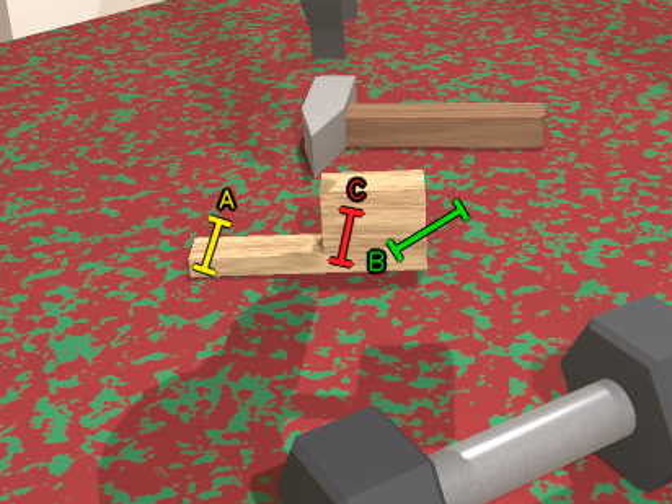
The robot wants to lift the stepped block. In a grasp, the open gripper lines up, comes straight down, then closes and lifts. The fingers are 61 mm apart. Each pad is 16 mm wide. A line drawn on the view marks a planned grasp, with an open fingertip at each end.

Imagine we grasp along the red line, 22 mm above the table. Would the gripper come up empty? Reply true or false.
false
